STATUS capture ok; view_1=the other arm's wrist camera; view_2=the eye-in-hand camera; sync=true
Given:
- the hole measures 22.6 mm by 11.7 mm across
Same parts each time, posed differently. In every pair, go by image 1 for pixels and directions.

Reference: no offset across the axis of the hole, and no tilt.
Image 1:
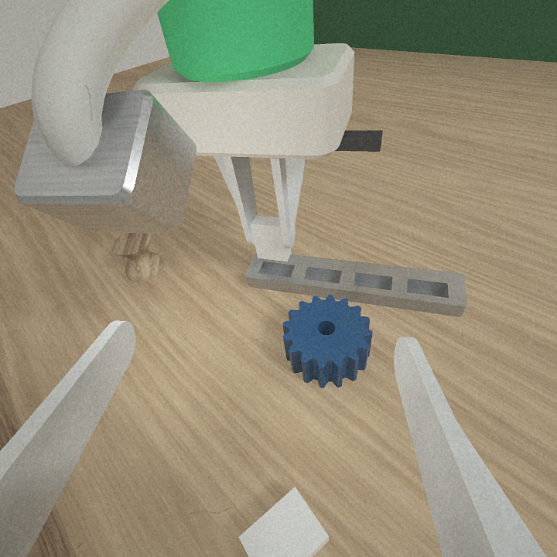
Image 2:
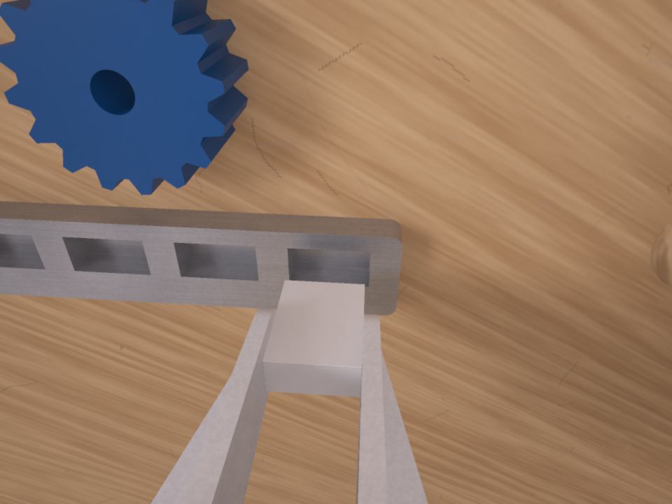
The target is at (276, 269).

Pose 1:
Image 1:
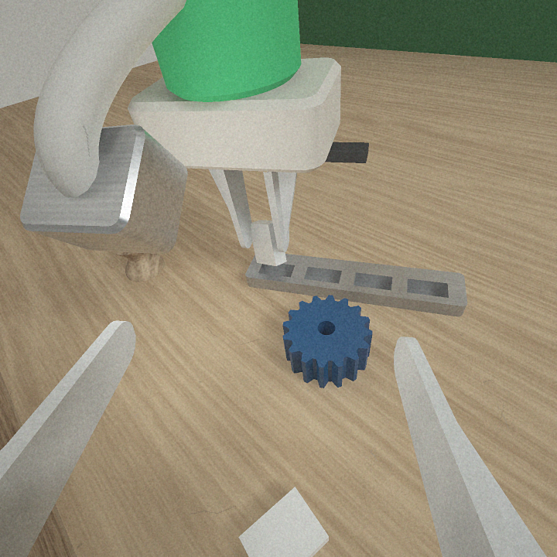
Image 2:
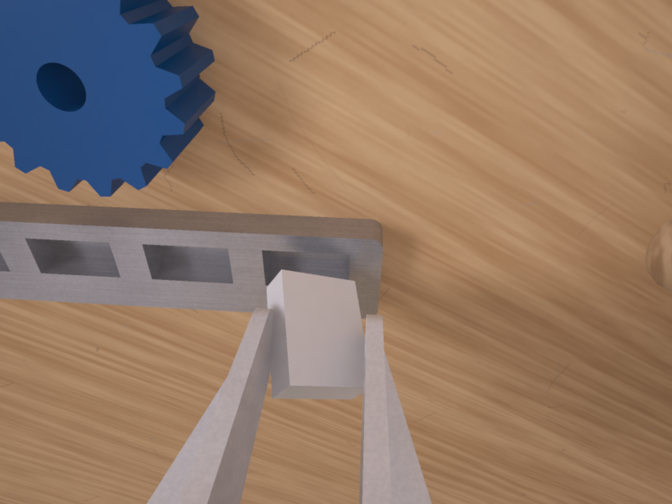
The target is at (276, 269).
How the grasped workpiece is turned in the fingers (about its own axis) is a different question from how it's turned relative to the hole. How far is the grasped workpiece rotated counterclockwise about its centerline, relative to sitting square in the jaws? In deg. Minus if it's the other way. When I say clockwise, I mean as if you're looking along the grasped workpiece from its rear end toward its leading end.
-30

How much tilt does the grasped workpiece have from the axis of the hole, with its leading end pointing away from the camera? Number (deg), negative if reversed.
-25

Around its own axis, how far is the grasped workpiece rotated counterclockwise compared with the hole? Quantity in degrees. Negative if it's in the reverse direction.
-28
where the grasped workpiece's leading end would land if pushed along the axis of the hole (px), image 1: (272, 270)

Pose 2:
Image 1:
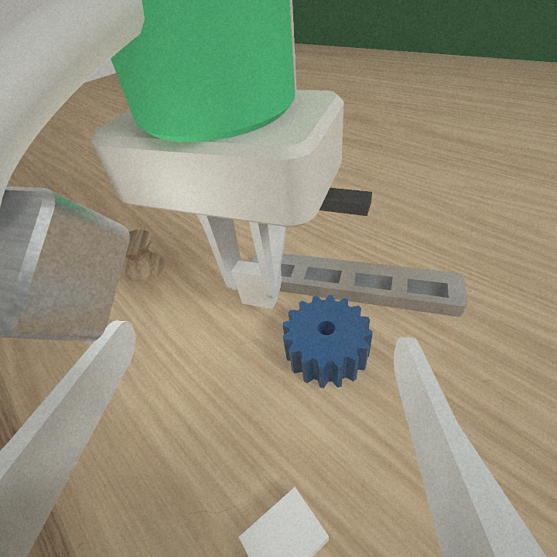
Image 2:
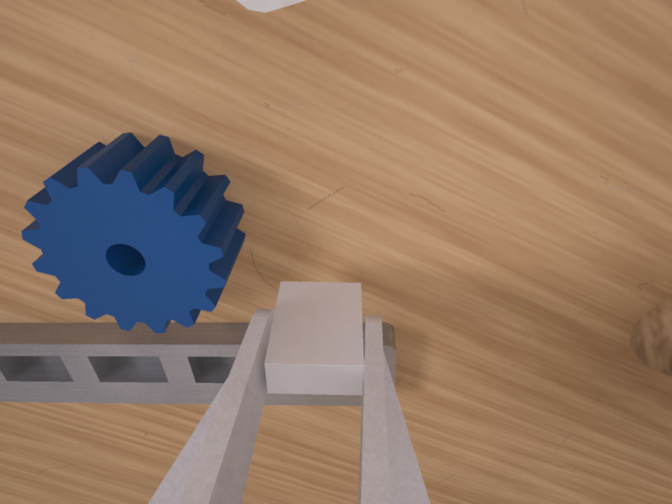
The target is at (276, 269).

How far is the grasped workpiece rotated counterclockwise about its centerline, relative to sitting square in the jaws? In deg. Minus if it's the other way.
0

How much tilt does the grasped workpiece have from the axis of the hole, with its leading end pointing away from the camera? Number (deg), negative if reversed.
-1

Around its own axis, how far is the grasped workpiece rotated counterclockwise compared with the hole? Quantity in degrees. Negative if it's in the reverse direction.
-4
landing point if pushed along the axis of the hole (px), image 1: (261, 305)

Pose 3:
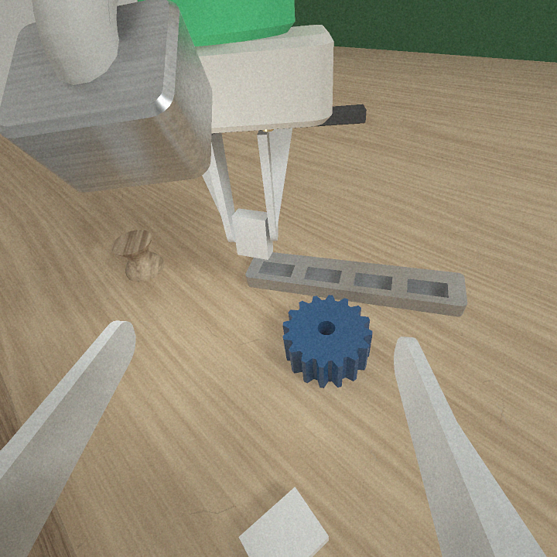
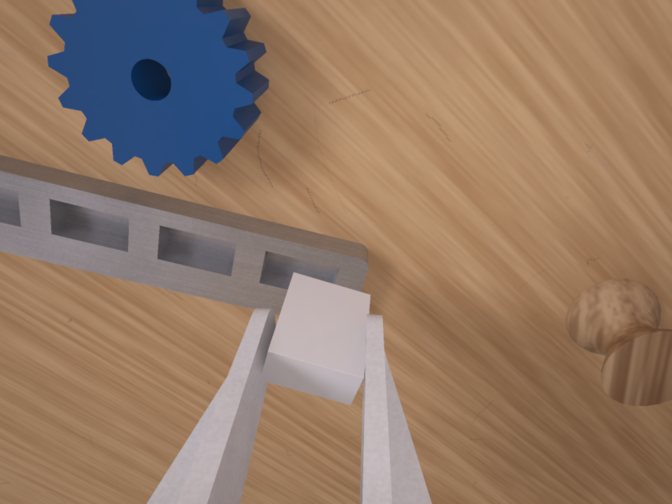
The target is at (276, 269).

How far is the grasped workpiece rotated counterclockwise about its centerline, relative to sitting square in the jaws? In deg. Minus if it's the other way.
-15

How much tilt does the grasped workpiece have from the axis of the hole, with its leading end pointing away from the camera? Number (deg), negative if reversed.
-4

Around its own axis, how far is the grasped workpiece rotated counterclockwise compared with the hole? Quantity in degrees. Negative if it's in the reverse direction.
-2
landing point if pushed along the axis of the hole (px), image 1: (260, 277)

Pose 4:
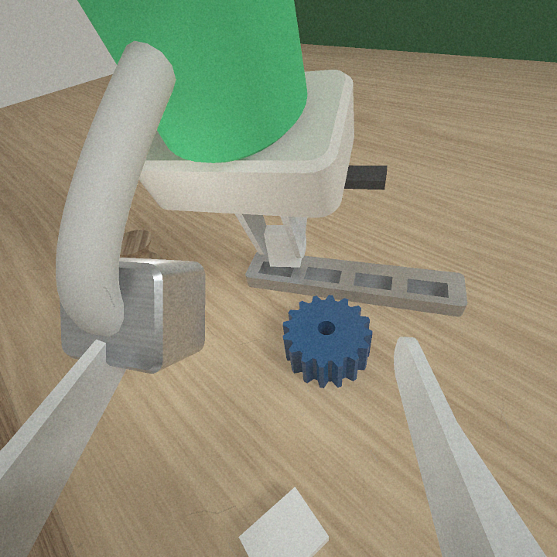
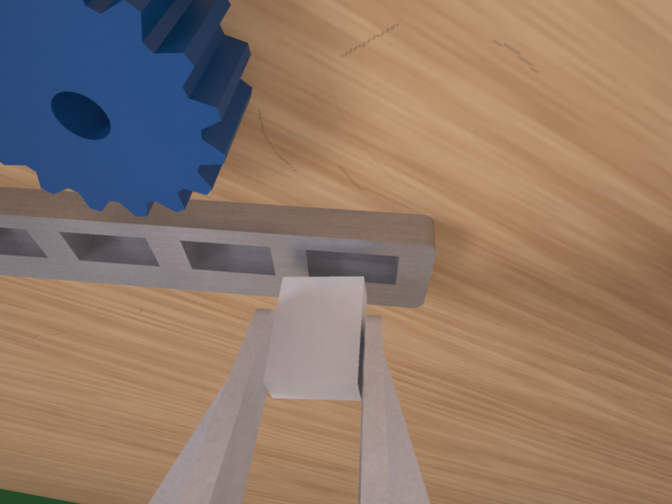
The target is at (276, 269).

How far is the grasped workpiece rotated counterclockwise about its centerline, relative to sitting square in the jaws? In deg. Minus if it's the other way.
7

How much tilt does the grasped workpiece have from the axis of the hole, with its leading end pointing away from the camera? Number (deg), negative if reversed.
0

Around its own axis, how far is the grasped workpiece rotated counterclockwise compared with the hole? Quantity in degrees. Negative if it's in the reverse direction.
7
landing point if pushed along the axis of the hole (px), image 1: (286, 267)

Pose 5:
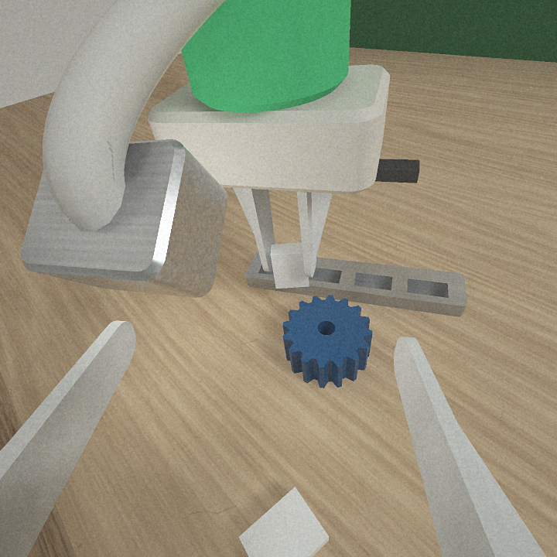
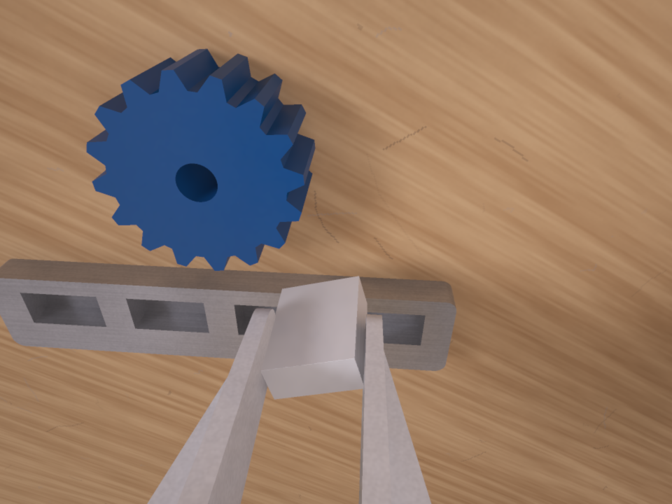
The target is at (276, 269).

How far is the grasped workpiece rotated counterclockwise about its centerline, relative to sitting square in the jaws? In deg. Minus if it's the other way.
16

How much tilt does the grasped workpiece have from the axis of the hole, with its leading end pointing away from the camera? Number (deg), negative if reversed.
0

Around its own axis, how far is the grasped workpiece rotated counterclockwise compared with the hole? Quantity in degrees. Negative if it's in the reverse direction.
16
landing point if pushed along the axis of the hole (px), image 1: (293, 290)
